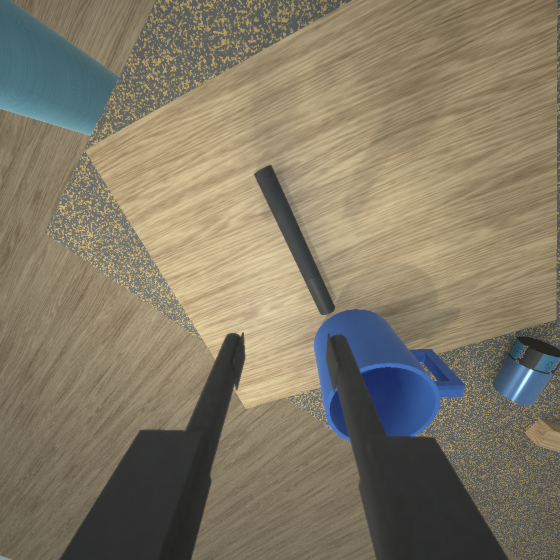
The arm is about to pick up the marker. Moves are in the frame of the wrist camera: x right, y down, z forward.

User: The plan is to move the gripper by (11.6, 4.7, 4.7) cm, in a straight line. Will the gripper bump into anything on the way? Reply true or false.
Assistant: true

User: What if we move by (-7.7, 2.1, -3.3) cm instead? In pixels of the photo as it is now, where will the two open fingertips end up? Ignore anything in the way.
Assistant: (60, 413) and (166, 415)

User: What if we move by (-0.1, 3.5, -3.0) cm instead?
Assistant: (233, 440) and (339, 443)
